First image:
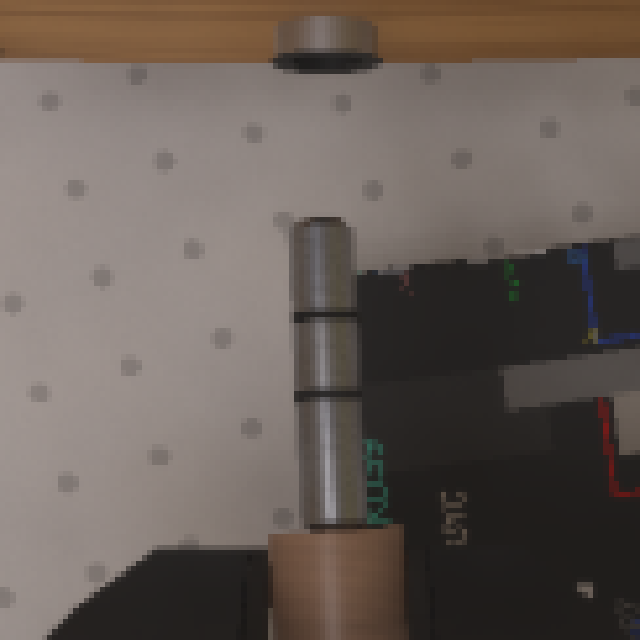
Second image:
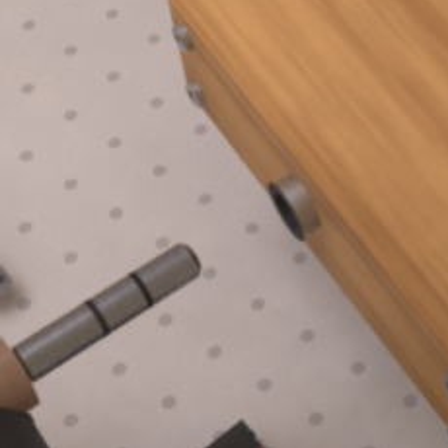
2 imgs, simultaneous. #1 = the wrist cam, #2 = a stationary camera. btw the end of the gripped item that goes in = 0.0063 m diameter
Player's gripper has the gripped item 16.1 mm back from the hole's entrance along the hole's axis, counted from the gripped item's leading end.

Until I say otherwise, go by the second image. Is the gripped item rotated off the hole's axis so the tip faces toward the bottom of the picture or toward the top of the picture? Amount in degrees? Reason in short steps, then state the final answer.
Tip at (193, 256)
30 mm back along its center line: (17, 368)
If it were straight, that would be at (13, 362)
The difference has a component of 6.8 px toward the bottom of the picture
At about 6.68 px/mm, that's 6.8 / 6.68 = 1.0 mm
Its back end leans asin(1.0 / 30) = 2° that way, so its tip points toward the top of the picture
=> 2 degrees up
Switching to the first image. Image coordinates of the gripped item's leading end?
(319, 220)
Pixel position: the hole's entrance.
(326, 62)
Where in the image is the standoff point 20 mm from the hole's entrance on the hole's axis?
(326, 262)
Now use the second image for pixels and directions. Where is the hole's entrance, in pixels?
(286, 211)
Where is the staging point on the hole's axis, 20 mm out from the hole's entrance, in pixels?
(174, 277)
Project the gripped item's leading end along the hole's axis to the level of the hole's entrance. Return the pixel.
(282, 203)
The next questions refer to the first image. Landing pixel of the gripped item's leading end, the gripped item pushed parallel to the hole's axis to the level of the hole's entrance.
(319, 58)
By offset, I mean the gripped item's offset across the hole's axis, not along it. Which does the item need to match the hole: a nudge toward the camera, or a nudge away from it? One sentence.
It needs a nudge away from the camera.
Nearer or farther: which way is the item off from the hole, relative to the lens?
Nearer
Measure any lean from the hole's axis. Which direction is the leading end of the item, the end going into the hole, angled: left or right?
left
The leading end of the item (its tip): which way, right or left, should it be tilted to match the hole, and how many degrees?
Right, 3°
